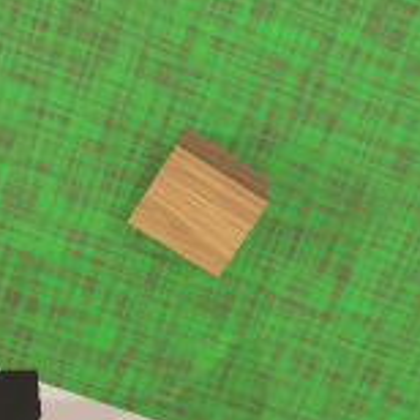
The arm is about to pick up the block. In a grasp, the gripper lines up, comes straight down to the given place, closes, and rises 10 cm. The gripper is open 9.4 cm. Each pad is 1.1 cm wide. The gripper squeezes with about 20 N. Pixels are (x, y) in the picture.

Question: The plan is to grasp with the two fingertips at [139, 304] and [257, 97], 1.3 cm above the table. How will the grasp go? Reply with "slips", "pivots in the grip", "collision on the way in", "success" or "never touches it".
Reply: success
